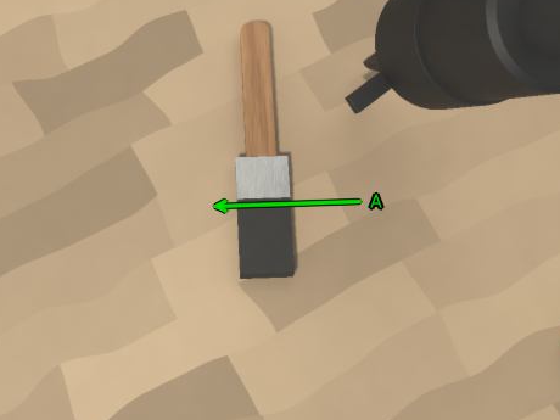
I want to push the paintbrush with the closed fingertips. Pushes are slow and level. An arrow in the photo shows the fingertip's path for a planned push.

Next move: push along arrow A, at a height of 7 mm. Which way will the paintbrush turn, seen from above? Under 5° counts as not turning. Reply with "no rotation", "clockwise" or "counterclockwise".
clockwise
